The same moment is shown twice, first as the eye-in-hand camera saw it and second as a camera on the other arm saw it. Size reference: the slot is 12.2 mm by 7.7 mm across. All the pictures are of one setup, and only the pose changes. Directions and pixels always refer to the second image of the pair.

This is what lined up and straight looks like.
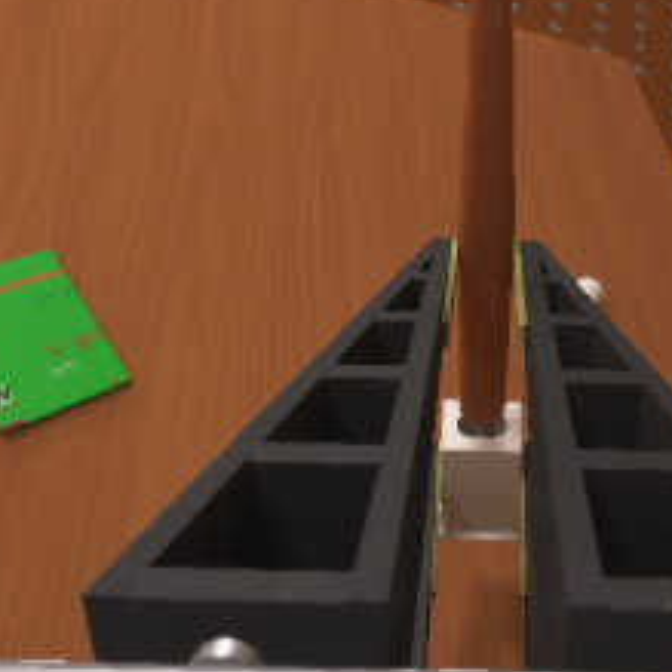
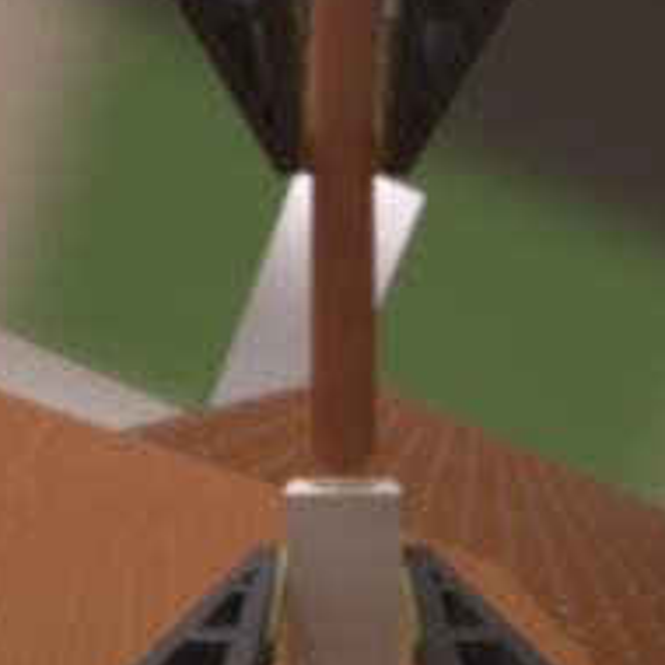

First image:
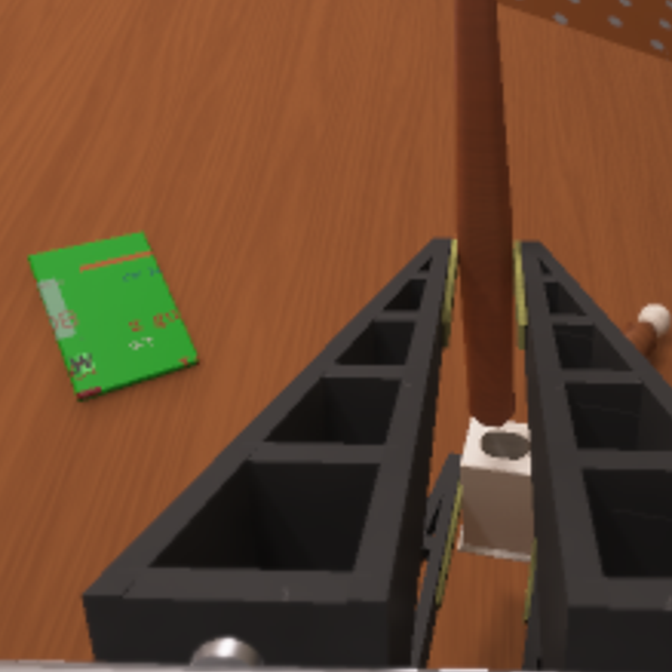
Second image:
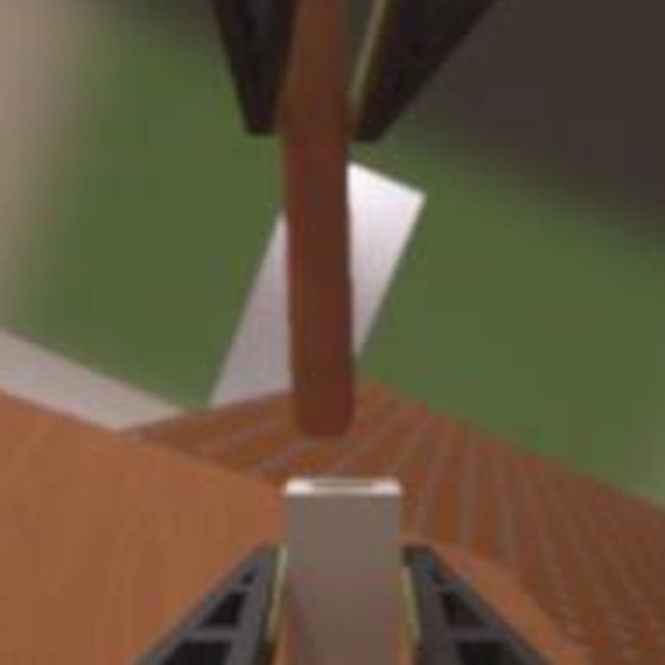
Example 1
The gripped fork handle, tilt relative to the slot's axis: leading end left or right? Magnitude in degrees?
2° right

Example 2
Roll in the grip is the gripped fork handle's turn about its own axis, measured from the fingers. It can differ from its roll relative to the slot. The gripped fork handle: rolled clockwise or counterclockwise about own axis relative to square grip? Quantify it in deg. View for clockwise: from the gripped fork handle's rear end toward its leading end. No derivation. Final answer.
6° clockwise

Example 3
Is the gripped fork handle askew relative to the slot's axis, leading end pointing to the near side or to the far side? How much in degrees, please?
0°

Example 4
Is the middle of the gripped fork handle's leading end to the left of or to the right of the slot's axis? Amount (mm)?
3.2 mm left
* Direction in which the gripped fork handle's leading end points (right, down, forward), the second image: [0.03, 0.99, 0.15]
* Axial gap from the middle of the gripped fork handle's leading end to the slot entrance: 8.0 mm

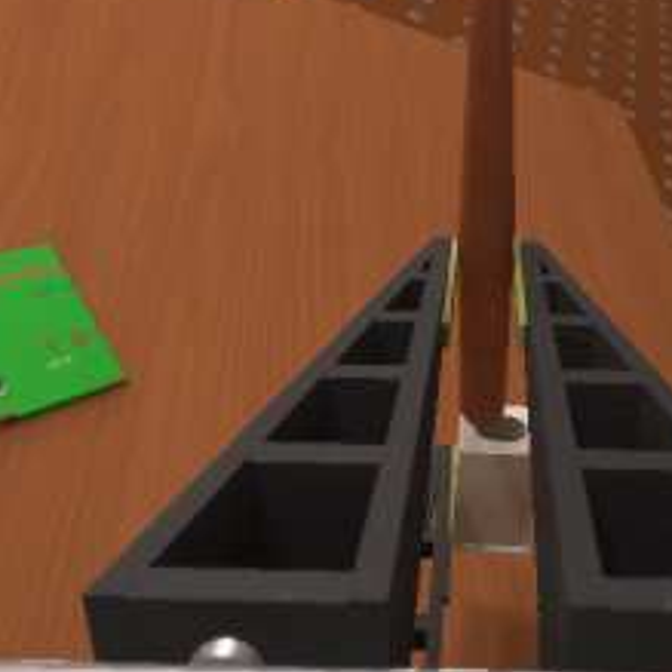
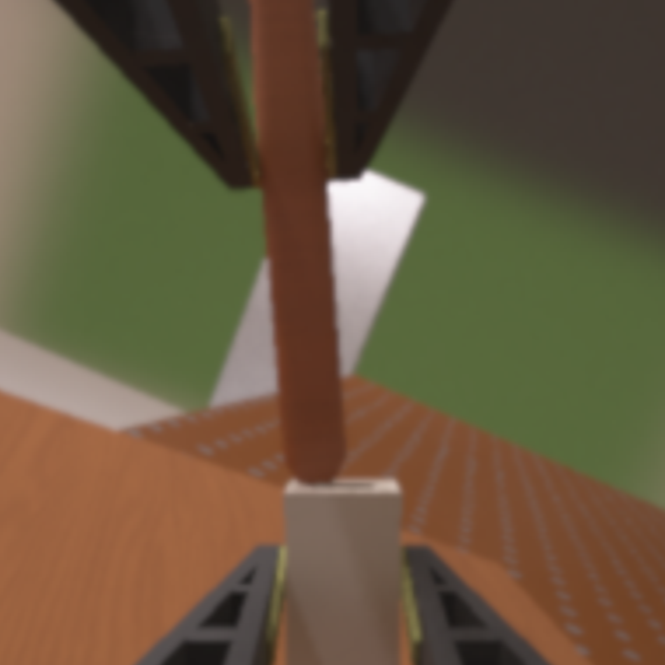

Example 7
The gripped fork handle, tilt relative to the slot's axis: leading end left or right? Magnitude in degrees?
4° right

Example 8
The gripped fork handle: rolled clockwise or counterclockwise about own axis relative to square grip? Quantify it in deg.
0°

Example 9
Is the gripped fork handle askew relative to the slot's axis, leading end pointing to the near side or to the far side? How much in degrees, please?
4° to the far side

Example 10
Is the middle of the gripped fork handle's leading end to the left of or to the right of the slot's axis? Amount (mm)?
4.5 mm left
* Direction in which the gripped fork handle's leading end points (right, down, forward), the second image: [0.06, 0.97, 0.22]
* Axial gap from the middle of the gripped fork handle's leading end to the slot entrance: 0.4 mm

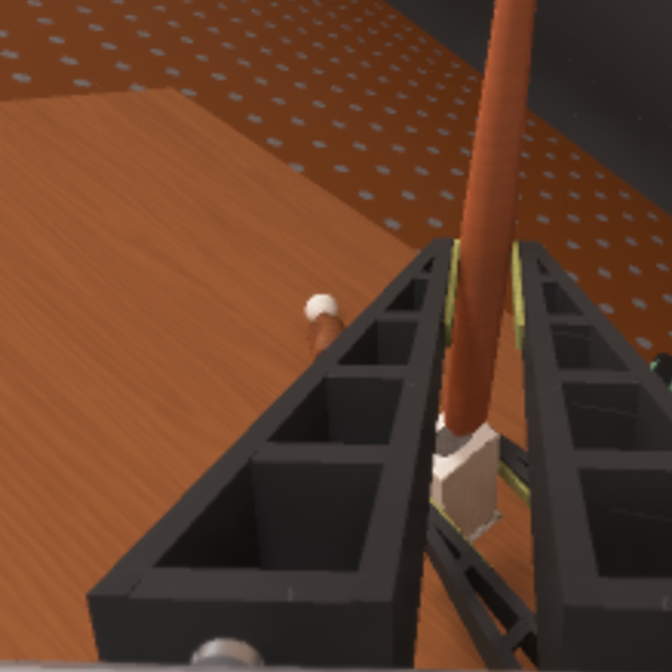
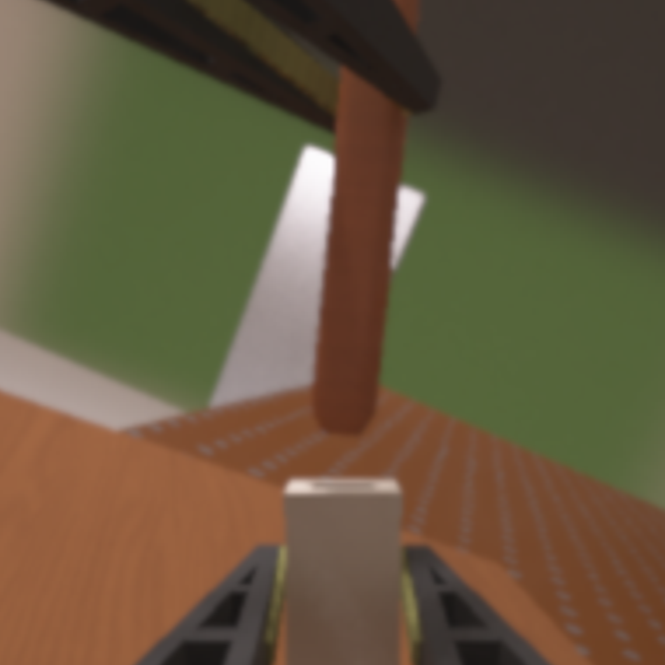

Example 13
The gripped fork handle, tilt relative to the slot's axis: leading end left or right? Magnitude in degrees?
6° left

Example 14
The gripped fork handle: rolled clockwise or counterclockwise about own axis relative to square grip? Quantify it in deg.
31° counterclockwise

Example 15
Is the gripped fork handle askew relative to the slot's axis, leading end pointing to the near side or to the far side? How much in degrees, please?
0°

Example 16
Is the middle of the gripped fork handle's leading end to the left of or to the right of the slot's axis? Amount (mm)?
0.4 mm left
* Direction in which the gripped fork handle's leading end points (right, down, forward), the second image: [-0.10, 0.98, 0.16]
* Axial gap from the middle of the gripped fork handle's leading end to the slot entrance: 9.1 mm
